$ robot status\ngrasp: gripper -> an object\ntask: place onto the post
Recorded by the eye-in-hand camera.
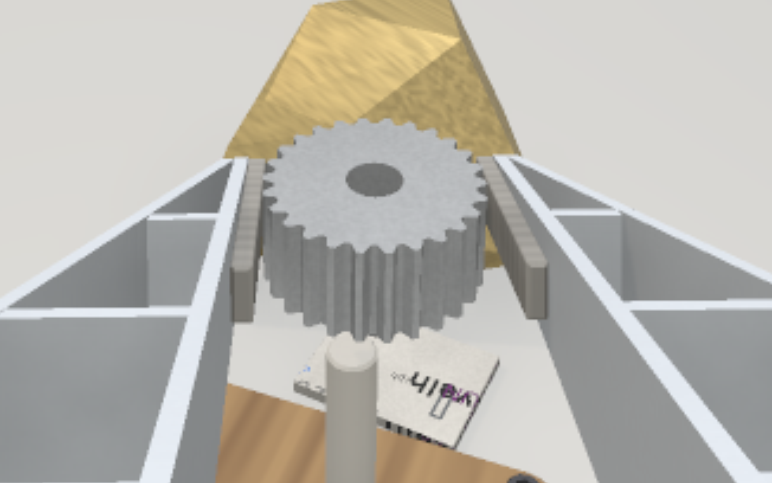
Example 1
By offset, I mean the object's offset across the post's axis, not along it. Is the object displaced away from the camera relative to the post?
Yes

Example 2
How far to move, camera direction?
0.8 mm toward the camera.

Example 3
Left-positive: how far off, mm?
-2.6 mm

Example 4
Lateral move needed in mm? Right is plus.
-2.6 mm
